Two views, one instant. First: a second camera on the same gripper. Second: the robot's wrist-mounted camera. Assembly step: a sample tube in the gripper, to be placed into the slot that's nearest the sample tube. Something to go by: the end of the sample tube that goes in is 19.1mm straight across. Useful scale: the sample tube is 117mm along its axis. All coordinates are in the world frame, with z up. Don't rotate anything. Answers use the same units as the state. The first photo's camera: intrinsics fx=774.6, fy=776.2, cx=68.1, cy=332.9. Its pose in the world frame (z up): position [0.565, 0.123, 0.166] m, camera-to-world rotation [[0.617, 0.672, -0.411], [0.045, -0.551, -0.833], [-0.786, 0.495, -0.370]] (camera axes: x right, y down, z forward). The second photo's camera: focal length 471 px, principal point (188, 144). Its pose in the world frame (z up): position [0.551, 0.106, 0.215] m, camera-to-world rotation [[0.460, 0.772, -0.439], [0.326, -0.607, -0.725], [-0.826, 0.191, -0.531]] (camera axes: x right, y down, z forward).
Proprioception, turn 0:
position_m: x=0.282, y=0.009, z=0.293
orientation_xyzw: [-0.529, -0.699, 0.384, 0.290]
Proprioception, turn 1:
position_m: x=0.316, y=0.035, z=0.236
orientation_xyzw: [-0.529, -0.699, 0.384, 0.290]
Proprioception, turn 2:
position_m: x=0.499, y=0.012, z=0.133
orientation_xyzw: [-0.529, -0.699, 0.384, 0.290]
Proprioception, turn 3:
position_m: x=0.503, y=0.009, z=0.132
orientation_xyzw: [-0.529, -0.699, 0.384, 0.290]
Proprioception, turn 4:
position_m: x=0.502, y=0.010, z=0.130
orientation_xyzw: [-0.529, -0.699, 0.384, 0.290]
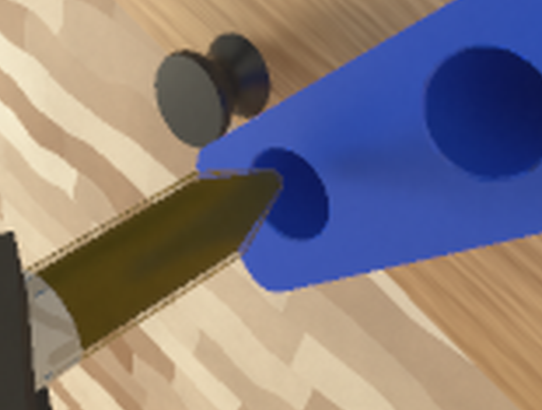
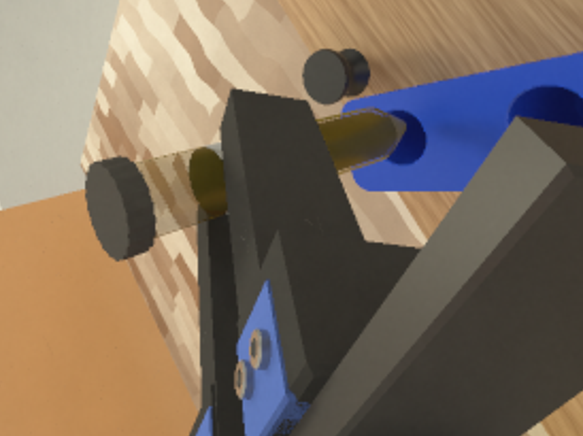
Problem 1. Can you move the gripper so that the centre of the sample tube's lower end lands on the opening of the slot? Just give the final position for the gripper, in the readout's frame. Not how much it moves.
x=0.503, y=0.003, z=0.125
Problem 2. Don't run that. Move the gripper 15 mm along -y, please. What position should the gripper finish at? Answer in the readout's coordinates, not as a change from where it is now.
x=0.502, y=-0.005, z=0.130
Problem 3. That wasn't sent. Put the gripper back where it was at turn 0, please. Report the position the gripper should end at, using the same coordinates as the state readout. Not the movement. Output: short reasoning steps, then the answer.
Now at x=0.502, y=0.010, z=0.130
Move by x=-0.220, y=-0.001, z=0.163
x: 0.502 - 0.220 = 0.282
y: 0.010 - 0.001 = 0.009
z: 0.130 + 0.163 = 0.293
=> x=0.282, y=0.009, z=0.293
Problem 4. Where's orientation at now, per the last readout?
[-0.529, -0.699, 0.384, 0.290]
